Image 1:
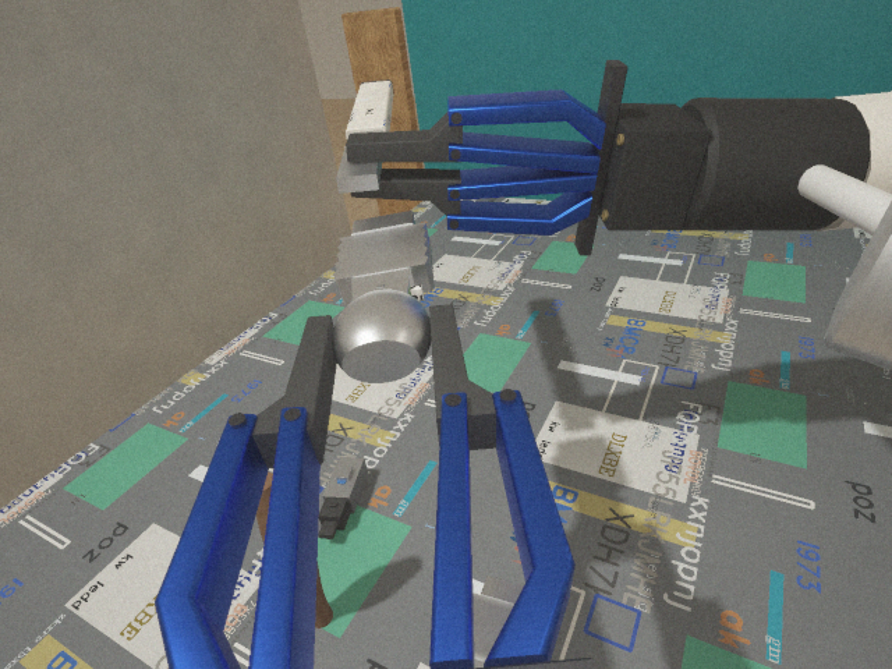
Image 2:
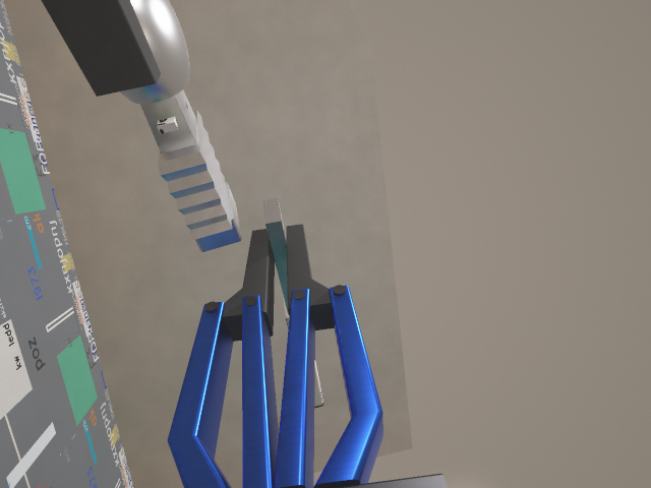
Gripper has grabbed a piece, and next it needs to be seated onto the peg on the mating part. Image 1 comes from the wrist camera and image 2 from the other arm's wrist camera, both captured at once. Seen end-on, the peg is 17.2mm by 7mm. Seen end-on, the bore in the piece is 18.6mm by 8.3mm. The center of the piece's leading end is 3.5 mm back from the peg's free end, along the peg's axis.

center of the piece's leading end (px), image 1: [386, 231]
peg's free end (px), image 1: [357, 183]
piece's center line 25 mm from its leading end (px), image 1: [385, 262]
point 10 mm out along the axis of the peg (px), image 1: [355, 193]
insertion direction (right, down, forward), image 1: [-0.05, -0.60, 0.80]
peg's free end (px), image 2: [271, 210]
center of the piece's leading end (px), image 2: [219, 226]
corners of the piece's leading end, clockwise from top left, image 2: [198, 213], [235, 203], [242, 241], [201, 253]
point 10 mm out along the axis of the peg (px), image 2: [267, 191]
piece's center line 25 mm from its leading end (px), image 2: [197, 175]
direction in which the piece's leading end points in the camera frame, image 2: [0.15, 0.72, 0.67]
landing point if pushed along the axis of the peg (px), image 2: [221, 233]
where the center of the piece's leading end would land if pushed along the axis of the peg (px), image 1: [387, 228]
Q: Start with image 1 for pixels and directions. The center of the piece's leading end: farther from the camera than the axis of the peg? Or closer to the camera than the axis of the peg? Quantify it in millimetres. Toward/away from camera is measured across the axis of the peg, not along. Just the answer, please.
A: 18.1 mm farther
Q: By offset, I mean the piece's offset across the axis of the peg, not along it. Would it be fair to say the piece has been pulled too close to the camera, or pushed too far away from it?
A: pushed
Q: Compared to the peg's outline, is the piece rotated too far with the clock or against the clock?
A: against
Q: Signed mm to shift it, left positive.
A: 15.2 mm
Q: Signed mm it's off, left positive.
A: -15.2 mm
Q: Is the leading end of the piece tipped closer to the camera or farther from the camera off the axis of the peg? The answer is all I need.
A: closer
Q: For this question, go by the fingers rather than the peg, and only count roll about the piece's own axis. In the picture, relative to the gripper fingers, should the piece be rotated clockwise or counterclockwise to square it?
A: It should be rotated clockwise.
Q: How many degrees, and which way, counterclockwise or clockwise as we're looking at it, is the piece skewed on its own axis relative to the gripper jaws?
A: 6 degrees counterclockwise
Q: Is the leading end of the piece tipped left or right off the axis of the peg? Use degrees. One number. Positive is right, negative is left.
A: -1
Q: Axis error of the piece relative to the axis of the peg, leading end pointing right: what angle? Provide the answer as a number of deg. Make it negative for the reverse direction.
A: -1
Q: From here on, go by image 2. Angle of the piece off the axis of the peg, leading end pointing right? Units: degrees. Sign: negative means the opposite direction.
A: +3
